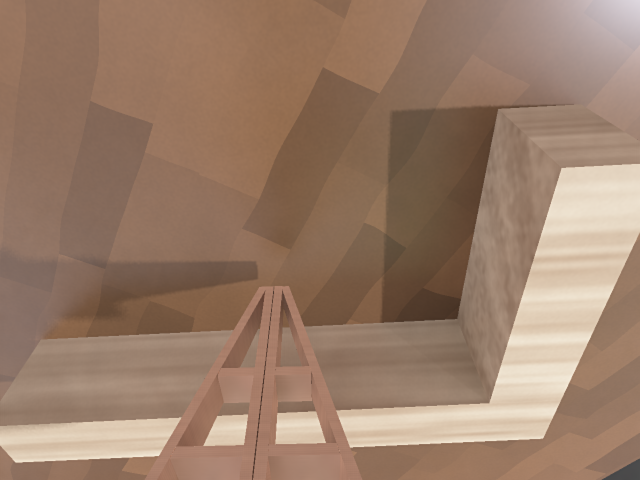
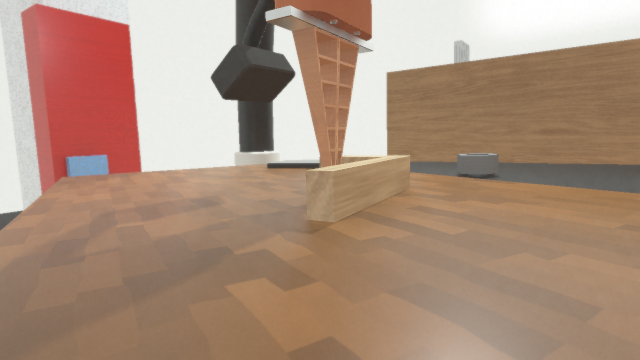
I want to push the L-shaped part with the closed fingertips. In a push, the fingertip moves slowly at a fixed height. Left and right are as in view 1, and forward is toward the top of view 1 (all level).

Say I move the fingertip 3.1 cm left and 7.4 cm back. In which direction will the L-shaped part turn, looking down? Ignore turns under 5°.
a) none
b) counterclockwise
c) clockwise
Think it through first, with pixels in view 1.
The push goes from [275, 295] to [195, 457].
In view 1, it goes mostly down.
The center of mass is at [343, 354]. Projected to the push's height, it's at [342, 344].
The push's line passes left of the center of mass.
Pushing down, left of the center of mass, turns it counterclockwise.
Answer: b
